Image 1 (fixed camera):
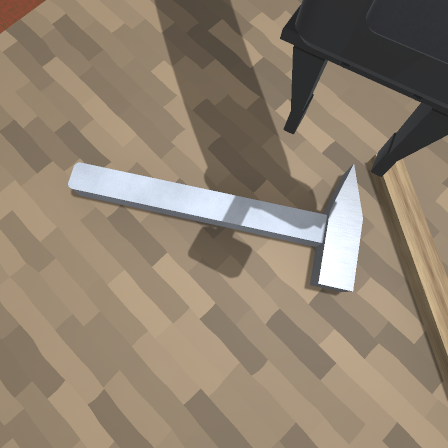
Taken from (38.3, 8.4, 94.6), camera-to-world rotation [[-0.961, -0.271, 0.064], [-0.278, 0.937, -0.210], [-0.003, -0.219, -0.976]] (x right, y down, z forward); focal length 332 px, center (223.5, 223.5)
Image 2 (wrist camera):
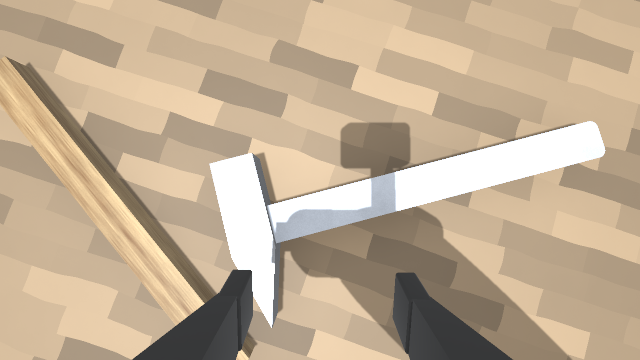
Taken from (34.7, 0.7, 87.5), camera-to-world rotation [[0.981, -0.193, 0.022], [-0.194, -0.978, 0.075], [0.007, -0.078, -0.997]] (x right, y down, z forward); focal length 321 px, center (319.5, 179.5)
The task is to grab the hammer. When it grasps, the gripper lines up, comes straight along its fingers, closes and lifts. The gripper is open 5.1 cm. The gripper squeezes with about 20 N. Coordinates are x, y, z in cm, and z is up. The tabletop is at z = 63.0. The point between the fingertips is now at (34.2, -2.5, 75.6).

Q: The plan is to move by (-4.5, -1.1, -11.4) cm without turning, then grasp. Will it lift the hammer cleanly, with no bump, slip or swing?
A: No.

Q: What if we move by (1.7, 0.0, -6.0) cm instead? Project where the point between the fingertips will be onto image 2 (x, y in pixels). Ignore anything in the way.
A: (351, 258)
